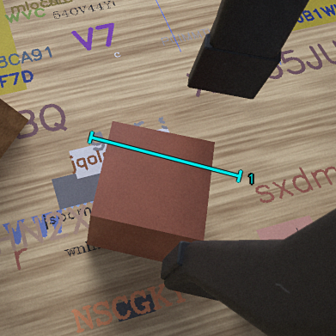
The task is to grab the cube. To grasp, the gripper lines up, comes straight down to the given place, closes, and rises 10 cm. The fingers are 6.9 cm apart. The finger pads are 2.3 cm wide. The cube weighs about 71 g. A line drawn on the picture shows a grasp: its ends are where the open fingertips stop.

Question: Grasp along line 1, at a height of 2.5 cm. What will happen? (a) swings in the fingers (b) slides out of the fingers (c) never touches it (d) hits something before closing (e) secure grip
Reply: e
